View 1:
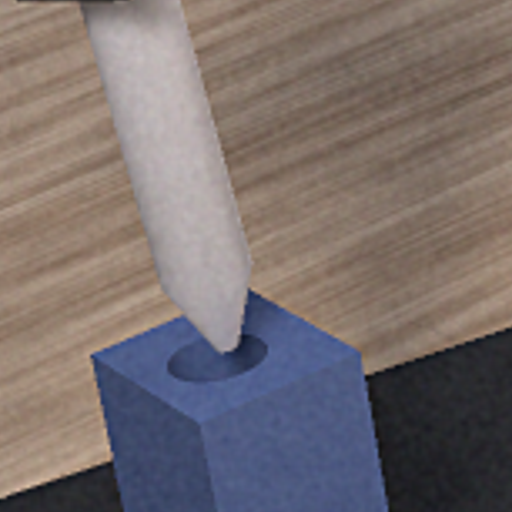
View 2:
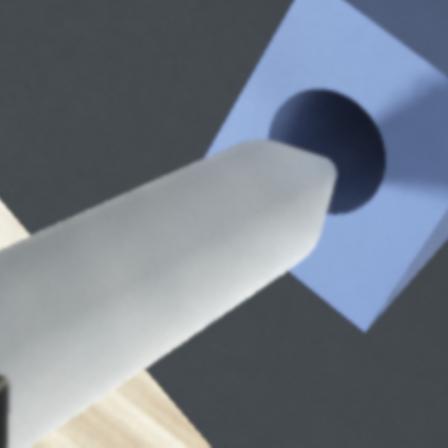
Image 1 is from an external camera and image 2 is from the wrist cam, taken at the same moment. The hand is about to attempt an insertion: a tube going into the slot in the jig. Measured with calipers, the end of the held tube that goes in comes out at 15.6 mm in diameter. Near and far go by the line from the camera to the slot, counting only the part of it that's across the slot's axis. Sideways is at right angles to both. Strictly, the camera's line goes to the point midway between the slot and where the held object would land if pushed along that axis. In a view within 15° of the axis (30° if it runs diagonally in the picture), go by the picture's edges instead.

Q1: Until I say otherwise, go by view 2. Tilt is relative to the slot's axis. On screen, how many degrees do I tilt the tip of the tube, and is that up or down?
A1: 4°, up
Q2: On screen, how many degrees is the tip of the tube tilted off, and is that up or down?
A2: 4°, down
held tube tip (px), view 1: [227, 346]
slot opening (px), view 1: [217, 357]
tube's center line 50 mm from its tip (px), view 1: [152, 81]
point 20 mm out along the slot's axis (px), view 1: [197, 252]
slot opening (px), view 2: [325, 152]
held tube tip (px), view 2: [322, 171]
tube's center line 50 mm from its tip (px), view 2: [47, 325]
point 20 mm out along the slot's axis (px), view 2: [246, 208]
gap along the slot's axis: 2.0 mm
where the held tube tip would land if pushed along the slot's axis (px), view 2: [329, 166]
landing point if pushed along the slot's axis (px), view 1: [229, 356]
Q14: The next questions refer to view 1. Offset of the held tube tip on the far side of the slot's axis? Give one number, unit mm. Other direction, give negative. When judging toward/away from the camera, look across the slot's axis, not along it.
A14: -0.6
